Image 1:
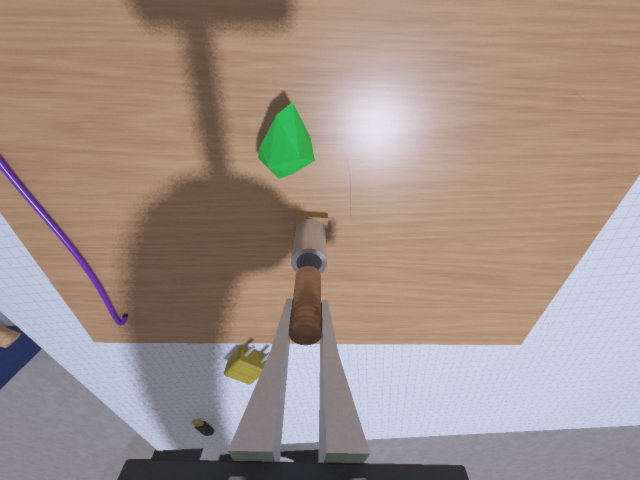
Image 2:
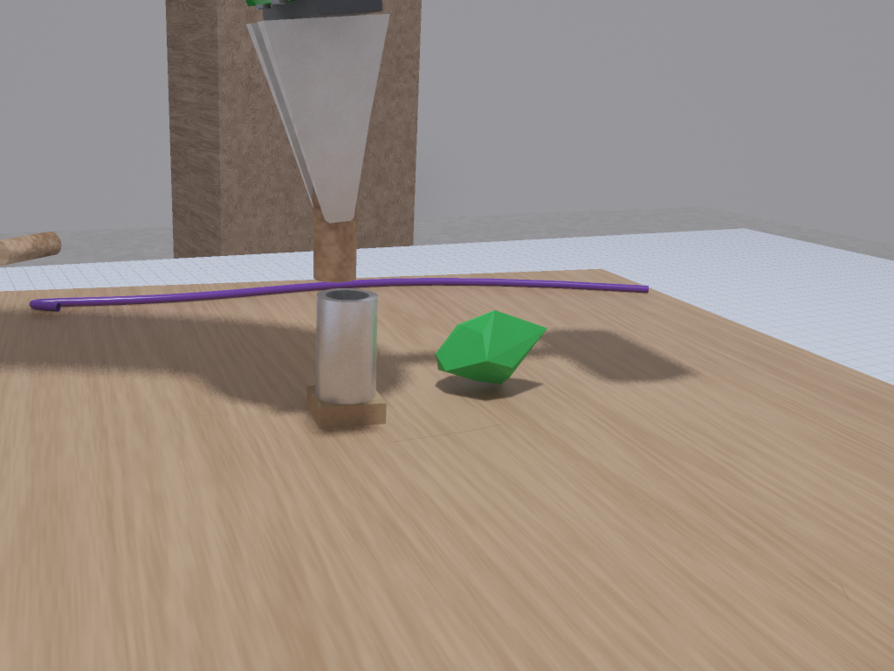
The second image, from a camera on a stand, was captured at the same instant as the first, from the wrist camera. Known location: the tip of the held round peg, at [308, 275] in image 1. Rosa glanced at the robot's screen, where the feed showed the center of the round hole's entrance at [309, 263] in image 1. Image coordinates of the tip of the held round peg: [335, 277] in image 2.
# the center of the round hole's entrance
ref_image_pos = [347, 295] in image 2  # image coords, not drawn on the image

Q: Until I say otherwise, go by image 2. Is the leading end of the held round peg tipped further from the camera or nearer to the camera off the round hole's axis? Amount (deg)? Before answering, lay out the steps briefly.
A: If it were straight, the held round peg would be seen about 78° from end-on
It's seen about 78° from end-on
Its back end leans 78 - 78 = 0°
Final answer: 0°
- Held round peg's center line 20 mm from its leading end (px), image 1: [307, 300]
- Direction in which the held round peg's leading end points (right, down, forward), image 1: [0.00, -0.55, 0.84]
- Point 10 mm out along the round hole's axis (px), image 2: [347, 267]
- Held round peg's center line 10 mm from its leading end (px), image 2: [334, 250]
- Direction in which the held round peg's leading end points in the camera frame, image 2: [-0.03, 0.96, 0.27]
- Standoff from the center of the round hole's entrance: 6.4 mm
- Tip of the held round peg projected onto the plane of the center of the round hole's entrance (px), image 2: [334, 295]
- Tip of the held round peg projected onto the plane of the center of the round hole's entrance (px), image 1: [308, 269]
